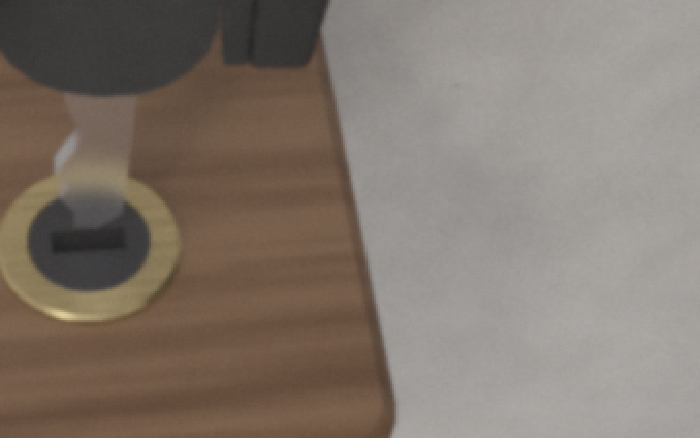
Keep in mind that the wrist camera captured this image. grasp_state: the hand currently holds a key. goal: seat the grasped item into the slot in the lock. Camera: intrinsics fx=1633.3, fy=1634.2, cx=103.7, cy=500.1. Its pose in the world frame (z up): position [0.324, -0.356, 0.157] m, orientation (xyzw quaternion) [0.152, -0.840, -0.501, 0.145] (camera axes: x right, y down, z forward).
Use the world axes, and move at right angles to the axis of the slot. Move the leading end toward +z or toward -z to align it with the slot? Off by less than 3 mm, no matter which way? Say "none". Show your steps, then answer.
Move to the right ≈ 0.3 mm, along [-0.91, -0.40, 0.07]
Move away from the viewer ≈ -1.5 mm, along [-0.07, -0.03, -1.00]
z: 0.3 × 0.07 + -1.5 × -1.0 = 1.5 mm
Final answer: none
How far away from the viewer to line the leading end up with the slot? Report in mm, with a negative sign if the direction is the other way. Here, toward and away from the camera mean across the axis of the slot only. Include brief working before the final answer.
Leading end at x=85, y=219, slot at x=88, y=240
Gap along the axis ≈ 1.9 mm
Pushed straight in, it lands at x=85, y=230
Its miss has a component of 10.7 px away from the viewer
Scale that way ≈ 7.34 px/mm
Offset = 10.7 / 7.34 = 1.5 mm
Final answer: -1.5
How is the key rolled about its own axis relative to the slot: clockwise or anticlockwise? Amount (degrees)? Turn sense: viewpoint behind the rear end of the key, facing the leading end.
clockwise, 5°
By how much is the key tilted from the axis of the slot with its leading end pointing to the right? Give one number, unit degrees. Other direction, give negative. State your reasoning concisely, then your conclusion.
Leading end at x=85, y=219
30 mm back along its center line: x=102, y=26
If it were straight, that would be at x=81, y=23
The difference has a component of 20.5 px to the right
At about 10.66 px/mm, that's 20.5 / 10.66 = 1.9 mm
Its rear end leans asin(1.9 / 30) = 4° that way, so its leading end points to the left
Final answer: -4
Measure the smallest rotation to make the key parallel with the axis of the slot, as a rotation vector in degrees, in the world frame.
[1, 0, 4]
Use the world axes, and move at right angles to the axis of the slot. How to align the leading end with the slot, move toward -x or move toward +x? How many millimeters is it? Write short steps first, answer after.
Move to the right ≈ 0.3 mm, along [-0.91, -0.40, 0.07]
Move away from the viewer ≈ -1.5 mm, along [-0.07, -0.03, -1.00]
x: 0.3 × -0.91 + -1.5 × -0.07 = -0.2 mm
Final answer: -x, 0.2 mm
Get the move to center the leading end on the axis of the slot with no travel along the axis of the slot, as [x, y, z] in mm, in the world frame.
[-0.2, -0.1, 1.5]
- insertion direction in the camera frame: [0.00, 0.46, 0.89]
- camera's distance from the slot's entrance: 18.3 cm
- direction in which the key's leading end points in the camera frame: [-0.06, 0.45, 0.89]
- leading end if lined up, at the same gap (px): x=88, y=230
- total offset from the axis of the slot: 1.5 mm
